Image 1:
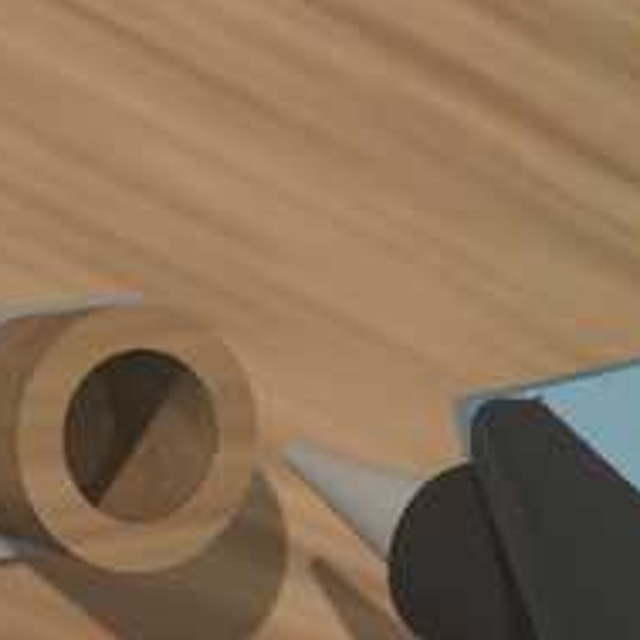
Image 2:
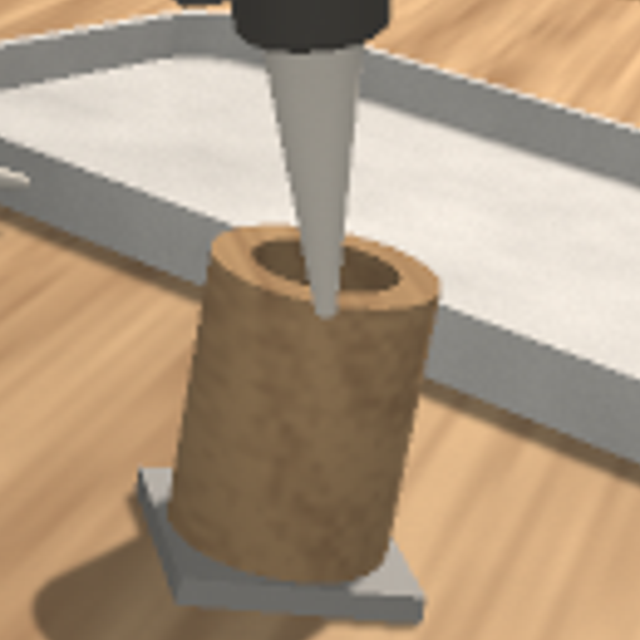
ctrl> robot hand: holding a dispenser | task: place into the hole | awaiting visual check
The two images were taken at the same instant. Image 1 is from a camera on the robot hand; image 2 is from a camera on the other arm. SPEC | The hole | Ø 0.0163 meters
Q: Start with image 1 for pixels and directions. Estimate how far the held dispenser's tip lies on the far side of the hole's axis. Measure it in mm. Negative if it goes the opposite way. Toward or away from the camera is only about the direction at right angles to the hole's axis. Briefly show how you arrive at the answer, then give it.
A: Image 1: tip at (291, 453), hole at (141, 434)
Image 2: tip at (325, 313), hole at (325, 264)
Let g be the gap along the axis, d the offset away from image 1's camera, and s the offset downward in image 1
s ≈ 0.4 mm
In image 1 it looks 15.3 mm out along the axis: 0.36 g + 0.93 d = 15.3
In image 2 it looks -4.9 mm out along the axis: 0.95 g - 0.32 d - 0.03 s = -4.9
Solving: g = 0.4 mm, d = 16.3 mm
So: +16.3
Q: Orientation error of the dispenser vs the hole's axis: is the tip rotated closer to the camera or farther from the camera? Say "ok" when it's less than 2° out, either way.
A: closer
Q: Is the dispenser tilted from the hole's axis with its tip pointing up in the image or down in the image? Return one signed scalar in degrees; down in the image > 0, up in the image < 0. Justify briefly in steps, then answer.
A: Tip at (291, 453)
30 mm back along its center line: (457, 550)
If it were straight, that would be at (449, 469)
The difference has a component of 80.6 px down in the image
At about 12.59 px/mm, that's 80.6 / 12.59 = 6.4 mm
Its rear end leans asin(6.4 / 30) = 12° that way, so its tip points up in the image
So: -12
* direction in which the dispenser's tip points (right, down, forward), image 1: [-0.43, 0.02, 0.90]
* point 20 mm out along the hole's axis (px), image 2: (357, 92)
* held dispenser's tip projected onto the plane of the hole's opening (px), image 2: (325, 316)
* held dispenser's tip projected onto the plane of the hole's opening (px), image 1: (289, 453)
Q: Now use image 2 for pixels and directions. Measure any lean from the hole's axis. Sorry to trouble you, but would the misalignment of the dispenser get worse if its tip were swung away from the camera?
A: Yes
